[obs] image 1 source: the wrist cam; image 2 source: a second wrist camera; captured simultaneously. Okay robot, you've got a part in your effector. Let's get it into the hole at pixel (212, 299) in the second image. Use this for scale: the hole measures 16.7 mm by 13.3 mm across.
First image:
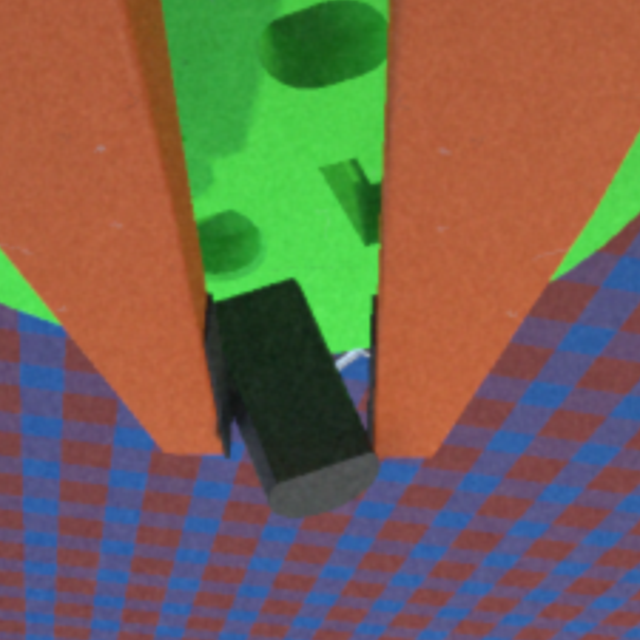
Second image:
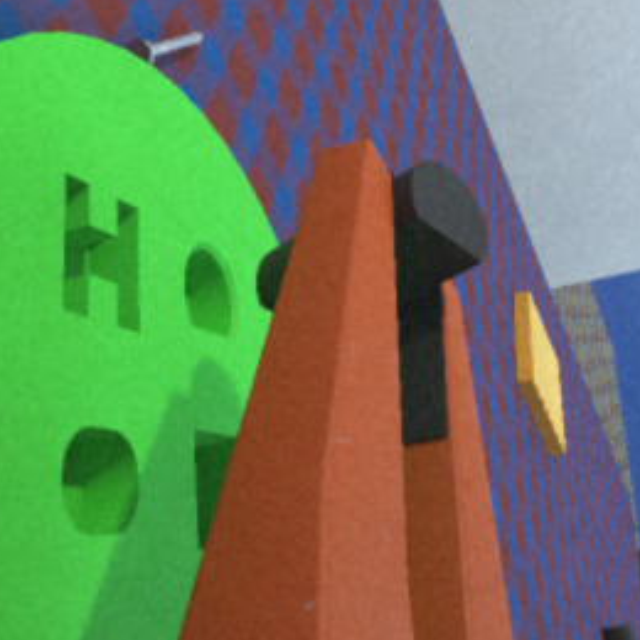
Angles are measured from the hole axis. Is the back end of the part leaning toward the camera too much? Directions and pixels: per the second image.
Yes

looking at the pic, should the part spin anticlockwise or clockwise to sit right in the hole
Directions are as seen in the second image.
anticlockwise

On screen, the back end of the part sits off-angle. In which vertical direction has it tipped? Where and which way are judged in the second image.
Up

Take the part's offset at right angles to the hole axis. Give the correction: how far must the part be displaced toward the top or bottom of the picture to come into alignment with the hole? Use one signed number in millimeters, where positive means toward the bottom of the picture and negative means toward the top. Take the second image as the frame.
-2.7 mm

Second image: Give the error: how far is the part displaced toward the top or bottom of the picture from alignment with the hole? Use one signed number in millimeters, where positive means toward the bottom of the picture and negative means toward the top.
+2.7 mm

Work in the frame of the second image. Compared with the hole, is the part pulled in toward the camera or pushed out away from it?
Pulled in

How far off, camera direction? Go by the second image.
12.7 mm too close to the camera.
